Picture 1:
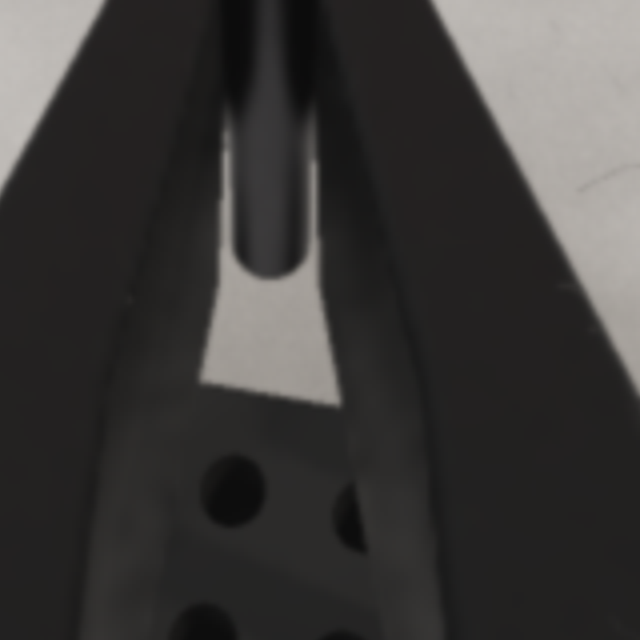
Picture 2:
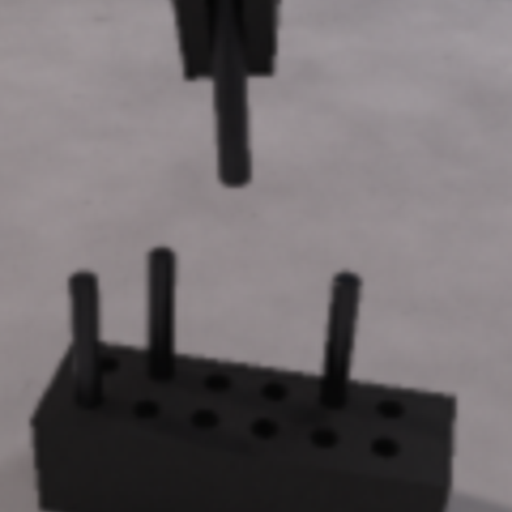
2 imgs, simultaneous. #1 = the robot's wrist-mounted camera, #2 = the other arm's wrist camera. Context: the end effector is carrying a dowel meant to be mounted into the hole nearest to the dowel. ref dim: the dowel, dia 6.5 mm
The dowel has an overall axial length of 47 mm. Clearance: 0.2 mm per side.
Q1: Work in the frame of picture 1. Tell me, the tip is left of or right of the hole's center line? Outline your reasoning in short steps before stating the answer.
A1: Tip at (270, 243), hole at (366, 515)
Gap along the axis ≈ 59.9 mm
Pushed straight in, it lands at (322, 517)
Its miss has a component of 43.4 px left
Scale that way ≈ 10.09 px/mm
Offset = 43.4 / 10.09 = 4.3 mm
So: Left
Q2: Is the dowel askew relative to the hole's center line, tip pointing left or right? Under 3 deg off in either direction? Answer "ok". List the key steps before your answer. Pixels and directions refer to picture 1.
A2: Tip at (270, 243)
30 mm back along its center line: (269, 49)
If it were straight, that would be at (234, 50)
The difference has a component of 34.6 px right
At about 14.18 px/mm, that's 34.6 / 14.18 = 2.4 mm
Its rear end leans asin(2.4 / 30) = 5° that way, so its tip points left
So: Left
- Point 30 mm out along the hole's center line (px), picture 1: (347, 392)
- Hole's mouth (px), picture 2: (205, 418)
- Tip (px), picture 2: (235, 181)
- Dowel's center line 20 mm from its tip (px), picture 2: (230, 86)
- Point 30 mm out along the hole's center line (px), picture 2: (208, 308)
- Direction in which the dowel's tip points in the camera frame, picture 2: [0.09, 0.81, 0.58]
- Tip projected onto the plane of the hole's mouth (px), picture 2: (224, 419)
